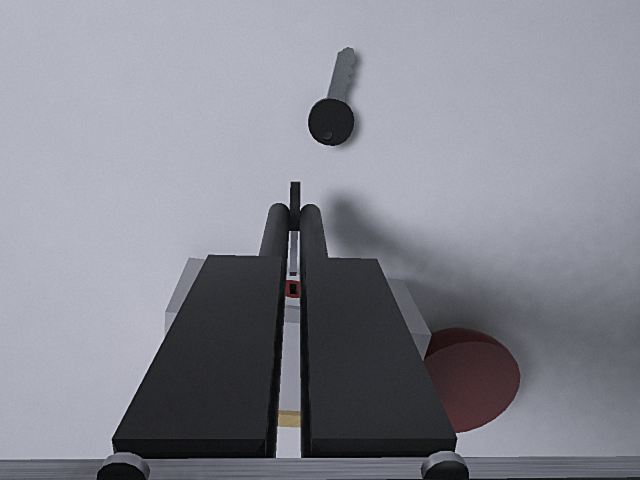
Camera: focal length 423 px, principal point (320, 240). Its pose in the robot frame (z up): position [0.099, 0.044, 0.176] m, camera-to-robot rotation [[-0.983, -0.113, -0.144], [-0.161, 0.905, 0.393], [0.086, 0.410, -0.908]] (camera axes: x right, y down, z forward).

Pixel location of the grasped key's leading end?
(293, 274)

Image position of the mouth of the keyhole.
(293, 288)

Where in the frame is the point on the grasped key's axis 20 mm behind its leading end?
(294, 227)

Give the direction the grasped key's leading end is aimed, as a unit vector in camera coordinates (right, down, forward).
[-0.05, 0.94, 0.35]

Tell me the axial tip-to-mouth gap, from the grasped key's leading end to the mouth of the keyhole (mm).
7

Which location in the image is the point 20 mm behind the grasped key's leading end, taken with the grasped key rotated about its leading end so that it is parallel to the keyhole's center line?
(300, 228)

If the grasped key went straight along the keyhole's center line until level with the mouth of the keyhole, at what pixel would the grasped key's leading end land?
(290, 289)

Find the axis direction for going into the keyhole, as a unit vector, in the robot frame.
[0.00, 1.00, 0.00]

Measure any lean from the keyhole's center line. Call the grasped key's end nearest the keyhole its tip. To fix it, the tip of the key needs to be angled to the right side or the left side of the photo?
It needs to be angled to the left side.

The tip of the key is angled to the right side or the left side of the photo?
It is angled to the right side.

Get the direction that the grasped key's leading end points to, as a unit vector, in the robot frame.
[-0.11, 0.99, 0.07]
